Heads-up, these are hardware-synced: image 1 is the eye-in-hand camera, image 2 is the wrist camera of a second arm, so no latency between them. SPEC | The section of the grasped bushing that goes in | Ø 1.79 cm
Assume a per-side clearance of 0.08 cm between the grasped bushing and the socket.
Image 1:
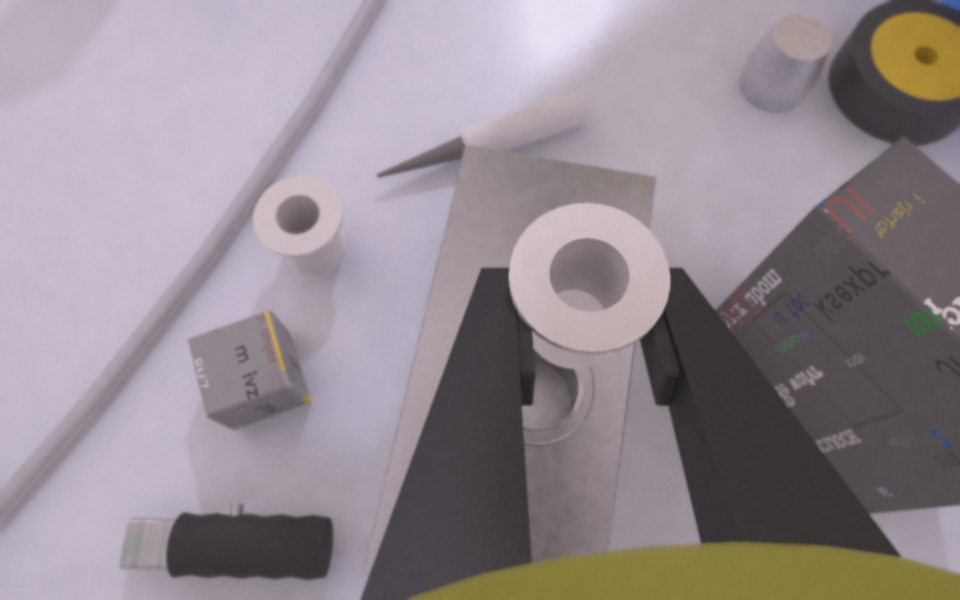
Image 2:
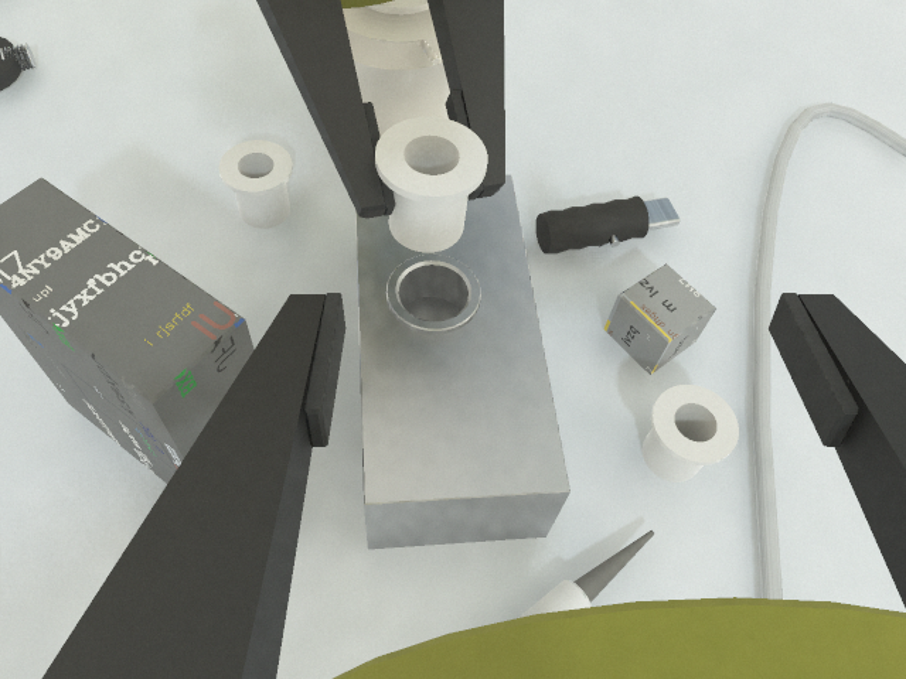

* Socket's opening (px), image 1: [535, 384]
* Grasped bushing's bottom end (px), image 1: [573, 320]
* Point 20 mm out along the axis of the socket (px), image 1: [542, 361]
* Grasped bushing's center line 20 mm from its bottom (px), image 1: [587, 279]
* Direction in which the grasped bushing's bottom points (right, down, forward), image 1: [0.02, 0.35, 0.94]
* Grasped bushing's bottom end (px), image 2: [426, 223]
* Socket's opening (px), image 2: [433, 290]
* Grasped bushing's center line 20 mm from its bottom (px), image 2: [431, 161]
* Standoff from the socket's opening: 33.8 mm
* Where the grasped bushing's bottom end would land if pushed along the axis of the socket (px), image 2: [421, 304]
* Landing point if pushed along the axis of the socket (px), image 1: [555, 367]
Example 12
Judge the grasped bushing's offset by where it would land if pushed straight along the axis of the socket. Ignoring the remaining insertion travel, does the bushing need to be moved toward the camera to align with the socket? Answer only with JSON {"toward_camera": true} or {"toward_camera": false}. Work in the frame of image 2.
{"toward_camera": false}
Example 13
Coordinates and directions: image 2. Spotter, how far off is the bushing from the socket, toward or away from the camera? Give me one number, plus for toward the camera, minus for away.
+5.2 mm
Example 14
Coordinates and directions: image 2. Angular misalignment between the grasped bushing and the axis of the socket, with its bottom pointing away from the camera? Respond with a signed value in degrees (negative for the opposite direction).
0
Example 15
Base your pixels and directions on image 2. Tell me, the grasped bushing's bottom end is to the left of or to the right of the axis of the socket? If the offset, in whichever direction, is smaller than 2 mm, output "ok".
Left
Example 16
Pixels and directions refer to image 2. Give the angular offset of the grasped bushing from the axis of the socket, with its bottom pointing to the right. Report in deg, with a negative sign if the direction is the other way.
-1
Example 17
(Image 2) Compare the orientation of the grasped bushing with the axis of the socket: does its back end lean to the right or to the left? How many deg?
Right, 1°
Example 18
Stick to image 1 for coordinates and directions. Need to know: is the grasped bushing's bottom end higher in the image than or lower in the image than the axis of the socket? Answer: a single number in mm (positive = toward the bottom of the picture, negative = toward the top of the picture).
-3.9
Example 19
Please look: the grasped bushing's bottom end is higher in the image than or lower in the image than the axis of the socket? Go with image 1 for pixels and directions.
Higher
